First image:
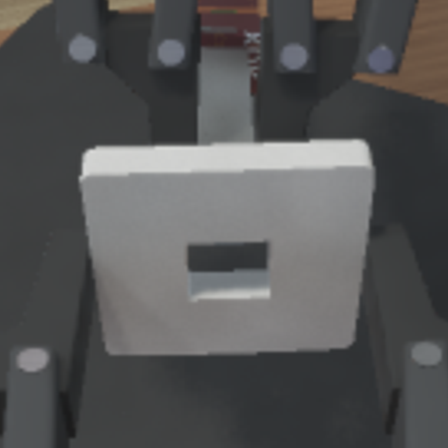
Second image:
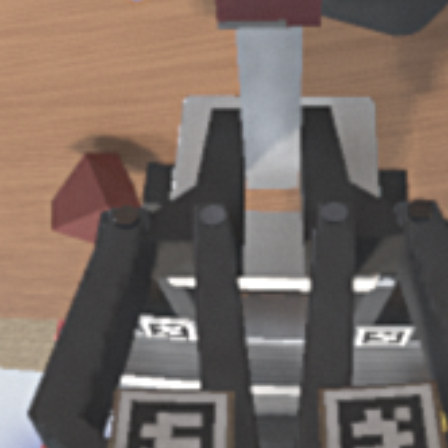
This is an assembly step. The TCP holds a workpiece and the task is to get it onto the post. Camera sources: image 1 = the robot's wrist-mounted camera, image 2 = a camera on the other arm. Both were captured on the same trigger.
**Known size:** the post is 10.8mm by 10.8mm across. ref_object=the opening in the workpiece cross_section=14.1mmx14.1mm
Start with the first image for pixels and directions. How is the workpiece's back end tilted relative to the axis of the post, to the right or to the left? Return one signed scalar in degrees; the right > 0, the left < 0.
1
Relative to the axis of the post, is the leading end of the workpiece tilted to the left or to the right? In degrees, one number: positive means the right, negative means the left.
-1
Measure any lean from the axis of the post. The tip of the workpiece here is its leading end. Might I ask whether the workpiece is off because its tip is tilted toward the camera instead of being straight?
Yes
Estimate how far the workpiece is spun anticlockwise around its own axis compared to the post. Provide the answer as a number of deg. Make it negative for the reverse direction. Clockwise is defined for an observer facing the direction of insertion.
4
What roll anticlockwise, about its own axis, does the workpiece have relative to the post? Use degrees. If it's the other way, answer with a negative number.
4
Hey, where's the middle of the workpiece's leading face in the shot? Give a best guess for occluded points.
(227, 244)
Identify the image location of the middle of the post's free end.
(224, 229)
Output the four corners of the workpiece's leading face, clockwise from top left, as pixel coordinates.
(82, 147), (369, 138), (348, 321), (108, 329)
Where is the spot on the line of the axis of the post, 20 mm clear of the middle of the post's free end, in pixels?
(225, 310)
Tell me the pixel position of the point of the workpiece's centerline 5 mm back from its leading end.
(228, 265)
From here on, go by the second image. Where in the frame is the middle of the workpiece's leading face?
(275, 182)
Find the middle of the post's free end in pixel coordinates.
(272, 171)
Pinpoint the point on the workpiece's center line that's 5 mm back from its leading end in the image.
(275, 192)
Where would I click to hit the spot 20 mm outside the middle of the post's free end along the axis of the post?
(273, 214)
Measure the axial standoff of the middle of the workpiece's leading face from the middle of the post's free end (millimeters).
4.2
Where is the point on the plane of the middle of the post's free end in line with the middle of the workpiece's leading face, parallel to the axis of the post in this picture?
(275, 173)
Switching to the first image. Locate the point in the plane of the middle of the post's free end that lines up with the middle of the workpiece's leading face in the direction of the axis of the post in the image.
(227, 228)
